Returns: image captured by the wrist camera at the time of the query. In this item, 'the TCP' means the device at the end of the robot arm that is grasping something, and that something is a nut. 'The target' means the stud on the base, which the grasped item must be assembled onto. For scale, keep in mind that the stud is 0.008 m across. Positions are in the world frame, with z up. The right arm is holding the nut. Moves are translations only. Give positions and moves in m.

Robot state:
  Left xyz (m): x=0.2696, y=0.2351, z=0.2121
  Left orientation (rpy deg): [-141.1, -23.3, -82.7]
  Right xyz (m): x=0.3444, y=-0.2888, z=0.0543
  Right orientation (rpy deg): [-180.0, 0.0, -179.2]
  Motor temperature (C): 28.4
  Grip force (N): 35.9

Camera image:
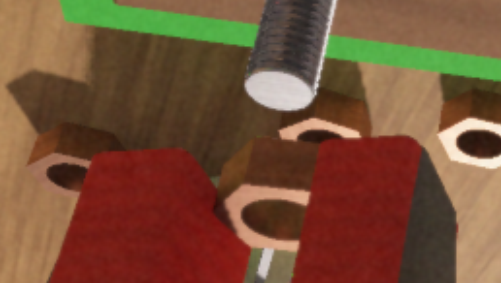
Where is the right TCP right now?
x=0.3444, y=-0.2888, z=0.0543
